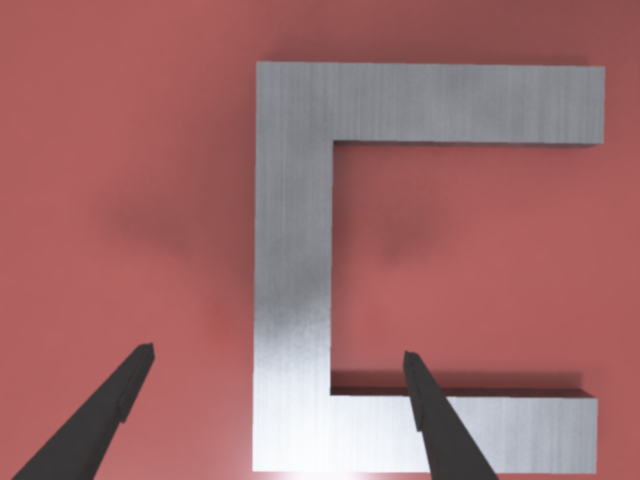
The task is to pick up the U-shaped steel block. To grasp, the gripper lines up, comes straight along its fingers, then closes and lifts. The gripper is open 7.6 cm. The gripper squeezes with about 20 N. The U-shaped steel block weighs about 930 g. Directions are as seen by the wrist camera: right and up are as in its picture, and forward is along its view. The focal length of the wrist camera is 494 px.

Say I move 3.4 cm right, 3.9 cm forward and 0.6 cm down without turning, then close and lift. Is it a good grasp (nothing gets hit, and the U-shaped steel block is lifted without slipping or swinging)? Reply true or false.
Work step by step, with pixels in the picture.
Open fingertips: (277, 343) and (475, 349)
Their height above the table: 0.8 cm
Way in: a finger hits the U-shaped steel block at (274, 357).
Answer: false
